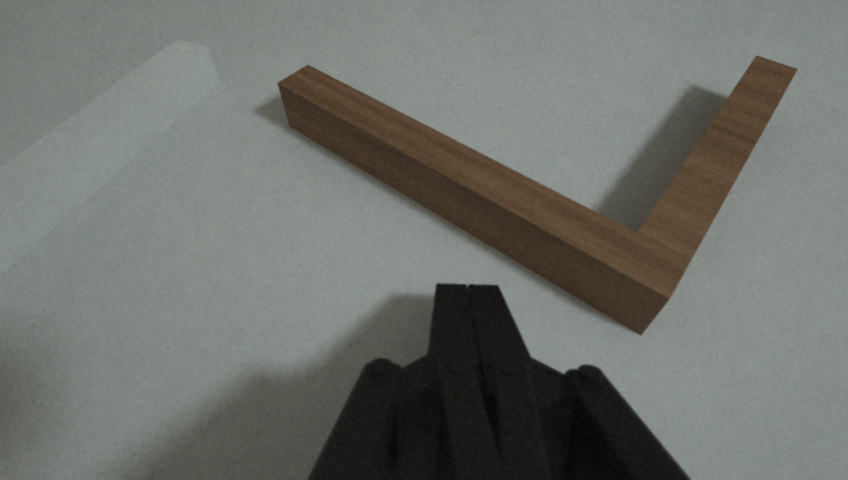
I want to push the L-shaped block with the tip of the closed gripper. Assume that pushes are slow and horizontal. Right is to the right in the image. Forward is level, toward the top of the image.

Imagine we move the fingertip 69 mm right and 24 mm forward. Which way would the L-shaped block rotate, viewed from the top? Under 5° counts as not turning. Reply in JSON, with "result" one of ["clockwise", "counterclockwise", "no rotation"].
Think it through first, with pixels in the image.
The push goes from (465, 318) to (666, 254).
In the image, it goes mostly right.
The center of mass is at (568, 171).
The push's line passes below the center of mass.
Pushing right, below the center of mass, turns it counterclockwise.
Answer: {"result": "counterclockwise"}

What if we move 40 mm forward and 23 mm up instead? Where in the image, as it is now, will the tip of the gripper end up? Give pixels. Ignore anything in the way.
(464, 170)
